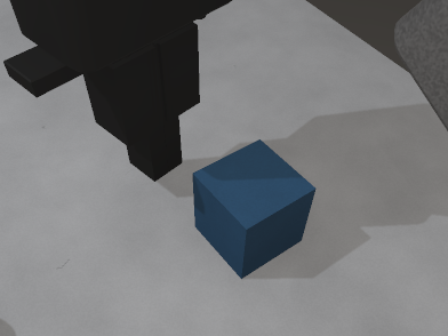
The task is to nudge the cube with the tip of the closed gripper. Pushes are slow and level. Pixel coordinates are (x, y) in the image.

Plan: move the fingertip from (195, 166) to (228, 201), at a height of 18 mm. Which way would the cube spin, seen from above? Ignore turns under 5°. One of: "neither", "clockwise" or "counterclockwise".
counterclockwise
